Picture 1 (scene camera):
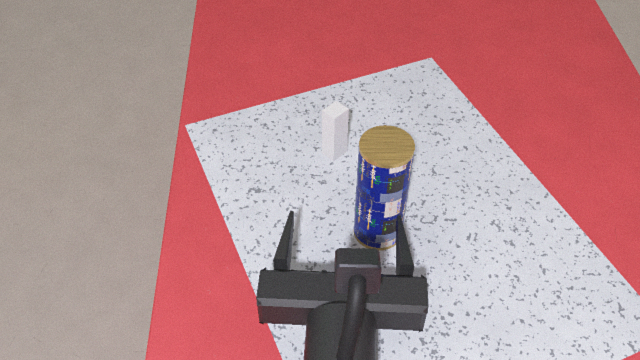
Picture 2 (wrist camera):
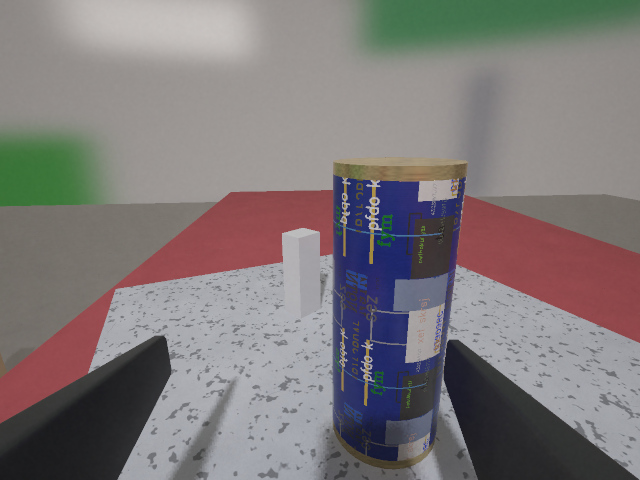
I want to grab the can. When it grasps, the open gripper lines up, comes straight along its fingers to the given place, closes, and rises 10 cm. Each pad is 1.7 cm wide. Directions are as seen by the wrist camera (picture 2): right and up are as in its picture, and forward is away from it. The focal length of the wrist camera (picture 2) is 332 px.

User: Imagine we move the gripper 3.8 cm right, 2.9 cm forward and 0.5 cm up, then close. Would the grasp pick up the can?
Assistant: Yes
